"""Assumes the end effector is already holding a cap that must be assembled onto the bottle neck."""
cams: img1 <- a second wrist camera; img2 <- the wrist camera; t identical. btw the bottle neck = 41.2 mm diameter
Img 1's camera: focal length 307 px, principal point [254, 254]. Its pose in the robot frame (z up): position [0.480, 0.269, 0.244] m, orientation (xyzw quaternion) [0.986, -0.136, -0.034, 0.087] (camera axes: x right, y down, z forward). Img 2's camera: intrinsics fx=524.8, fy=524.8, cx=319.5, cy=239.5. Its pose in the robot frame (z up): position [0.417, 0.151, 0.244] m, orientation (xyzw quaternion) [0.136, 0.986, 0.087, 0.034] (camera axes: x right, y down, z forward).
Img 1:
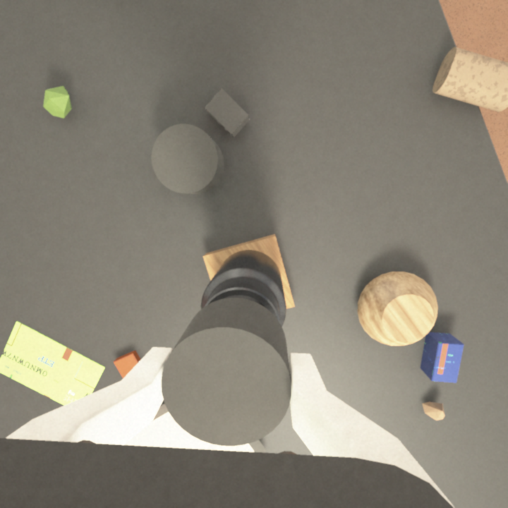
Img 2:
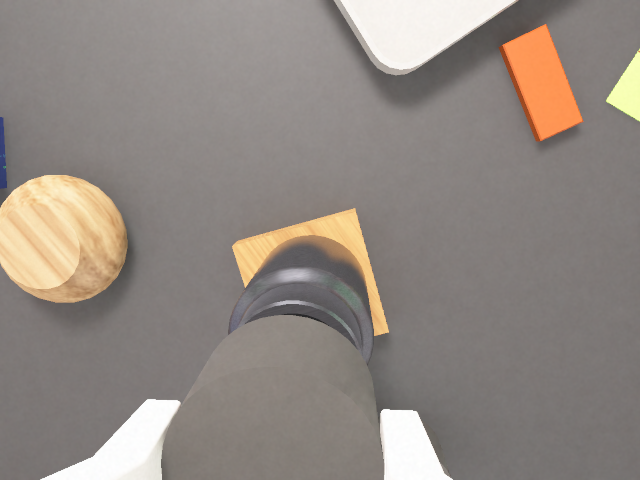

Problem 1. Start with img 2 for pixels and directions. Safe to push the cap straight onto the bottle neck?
Yes. It's lined up and straight, so guide it straight on.
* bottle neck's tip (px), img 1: [239, 326]
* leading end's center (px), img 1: [235, 346]
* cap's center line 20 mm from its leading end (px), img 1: [229, 371]
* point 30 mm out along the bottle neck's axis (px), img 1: [233, 357]
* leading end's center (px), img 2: [287, 397]
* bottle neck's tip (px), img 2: [294, 367]
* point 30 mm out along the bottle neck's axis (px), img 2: [282, 420]
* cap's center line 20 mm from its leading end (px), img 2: [278, 440]
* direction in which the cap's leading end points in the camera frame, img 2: [0.04, -0.19, 0.98]
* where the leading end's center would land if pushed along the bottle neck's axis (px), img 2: [294, 366]
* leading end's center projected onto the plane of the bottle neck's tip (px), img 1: [239, 327]
